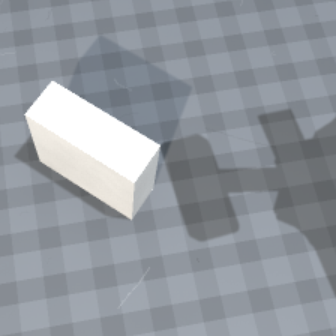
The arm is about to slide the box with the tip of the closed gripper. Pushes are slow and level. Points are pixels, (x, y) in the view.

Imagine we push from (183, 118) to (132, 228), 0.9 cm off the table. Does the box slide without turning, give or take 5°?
No.
